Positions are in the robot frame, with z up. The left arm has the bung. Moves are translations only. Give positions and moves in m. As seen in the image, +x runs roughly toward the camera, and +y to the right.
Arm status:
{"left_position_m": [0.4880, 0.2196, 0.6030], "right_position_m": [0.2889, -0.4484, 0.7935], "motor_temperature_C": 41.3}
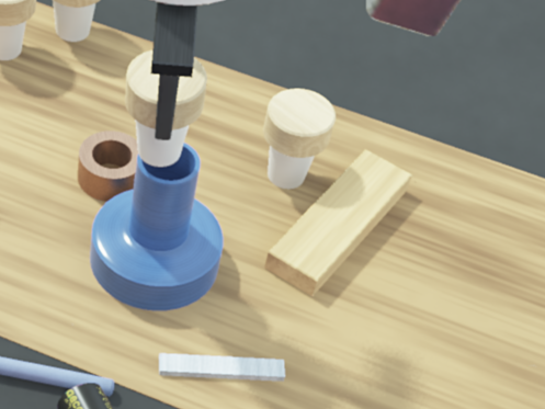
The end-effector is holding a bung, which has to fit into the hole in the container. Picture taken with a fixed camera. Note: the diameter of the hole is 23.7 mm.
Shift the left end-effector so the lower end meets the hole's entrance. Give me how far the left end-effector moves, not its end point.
[-0.0019, 0.0050, -0.0078]
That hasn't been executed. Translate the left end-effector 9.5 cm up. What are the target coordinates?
[0.4880, 0.2196, 0.6980]
